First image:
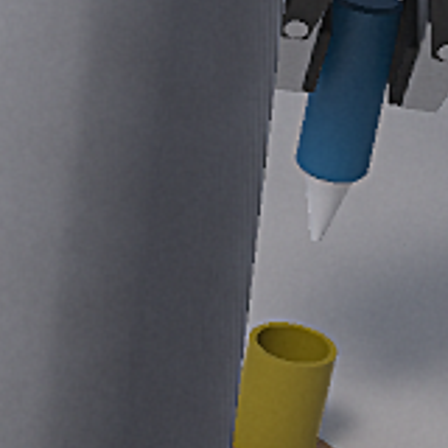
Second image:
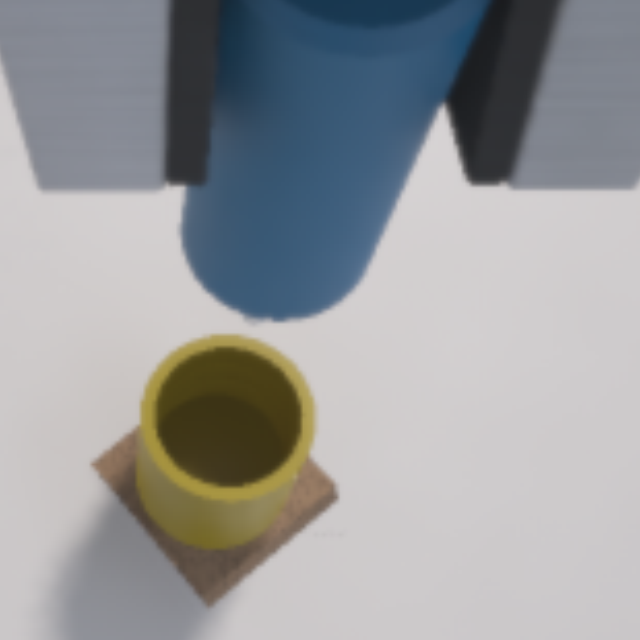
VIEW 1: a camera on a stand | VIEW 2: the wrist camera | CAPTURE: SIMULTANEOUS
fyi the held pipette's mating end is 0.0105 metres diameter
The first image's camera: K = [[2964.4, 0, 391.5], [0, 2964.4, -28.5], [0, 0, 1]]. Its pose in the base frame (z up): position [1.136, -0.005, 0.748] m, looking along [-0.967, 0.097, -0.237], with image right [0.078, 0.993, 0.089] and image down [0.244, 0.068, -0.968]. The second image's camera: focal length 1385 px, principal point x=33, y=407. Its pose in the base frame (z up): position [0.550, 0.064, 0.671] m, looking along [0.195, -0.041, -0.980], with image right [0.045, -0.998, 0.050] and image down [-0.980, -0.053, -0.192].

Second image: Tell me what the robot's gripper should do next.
It's lined up and straight, so push it straight in.

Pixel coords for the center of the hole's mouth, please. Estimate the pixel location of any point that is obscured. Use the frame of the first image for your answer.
x=293, y=344

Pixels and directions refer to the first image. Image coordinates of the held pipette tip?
x=316, y=238

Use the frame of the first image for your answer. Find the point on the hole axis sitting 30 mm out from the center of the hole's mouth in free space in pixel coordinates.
x=322, y=210

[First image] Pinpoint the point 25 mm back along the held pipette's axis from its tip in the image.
x=340, y=124

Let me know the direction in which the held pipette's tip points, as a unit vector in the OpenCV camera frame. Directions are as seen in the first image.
[-0.20, 0.92, 0.34]

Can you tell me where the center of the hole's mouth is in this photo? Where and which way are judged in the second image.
x=228, y=416

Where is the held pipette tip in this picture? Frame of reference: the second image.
x=253, y=313

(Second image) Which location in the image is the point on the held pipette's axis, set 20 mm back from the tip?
x=283, y=210

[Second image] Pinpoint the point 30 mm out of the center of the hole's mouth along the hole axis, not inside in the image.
x=258, y=303

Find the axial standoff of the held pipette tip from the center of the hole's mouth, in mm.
24.4

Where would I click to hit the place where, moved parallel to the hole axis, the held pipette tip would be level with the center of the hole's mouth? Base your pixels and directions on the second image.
x=230, y=403

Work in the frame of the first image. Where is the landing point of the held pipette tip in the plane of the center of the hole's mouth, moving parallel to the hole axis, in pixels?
x=292, y=347
